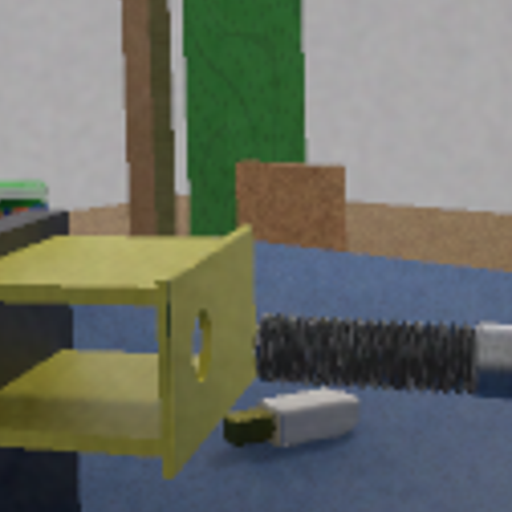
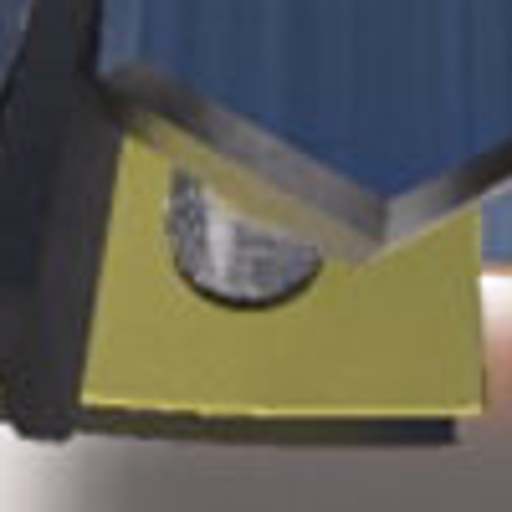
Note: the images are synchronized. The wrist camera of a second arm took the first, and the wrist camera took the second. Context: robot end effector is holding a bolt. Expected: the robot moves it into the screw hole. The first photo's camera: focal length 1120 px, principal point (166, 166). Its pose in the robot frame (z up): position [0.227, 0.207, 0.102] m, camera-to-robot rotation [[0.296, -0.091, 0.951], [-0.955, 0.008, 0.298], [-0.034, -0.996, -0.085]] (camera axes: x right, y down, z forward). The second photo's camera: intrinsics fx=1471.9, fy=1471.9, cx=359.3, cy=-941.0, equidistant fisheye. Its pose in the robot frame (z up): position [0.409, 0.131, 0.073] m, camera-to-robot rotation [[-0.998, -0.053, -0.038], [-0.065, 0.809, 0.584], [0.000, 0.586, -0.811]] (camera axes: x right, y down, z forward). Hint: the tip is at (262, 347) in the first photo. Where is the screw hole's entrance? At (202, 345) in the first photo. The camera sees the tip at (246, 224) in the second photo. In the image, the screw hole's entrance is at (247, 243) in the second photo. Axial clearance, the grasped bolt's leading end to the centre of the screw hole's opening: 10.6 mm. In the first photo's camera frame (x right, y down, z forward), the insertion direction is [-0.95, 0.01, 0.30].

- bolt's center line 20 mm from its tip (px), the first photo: (380, 354)
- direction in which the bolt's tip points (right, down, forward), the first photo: [-0.93, 0.00, 0.36]
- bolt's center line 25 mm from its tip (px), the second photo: (276, 167)
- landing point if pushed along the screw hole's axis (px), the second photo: (246, 242)
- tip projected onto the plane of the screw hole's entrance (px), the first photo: (202, 344)
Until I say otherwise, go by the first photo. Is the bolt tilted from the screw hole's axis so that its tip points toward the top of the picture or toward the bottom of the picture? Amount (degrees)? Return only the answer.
1 deg up
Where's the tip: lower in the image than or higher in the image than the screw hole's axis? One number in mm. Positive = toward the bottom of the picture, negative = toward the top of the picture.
0.0
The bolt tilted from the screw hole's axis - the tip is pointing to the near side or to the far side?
far side
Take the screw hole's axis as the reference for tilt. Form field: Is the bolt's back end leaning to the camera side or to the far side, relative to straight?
The back end leans 4° to the camera side.
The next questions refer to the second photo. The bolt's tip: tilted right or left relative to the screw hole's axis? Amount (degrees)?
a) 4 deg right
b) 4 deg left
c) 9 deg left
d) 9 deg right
b
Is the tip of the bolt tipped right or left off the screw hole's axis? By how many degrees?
4 deg left
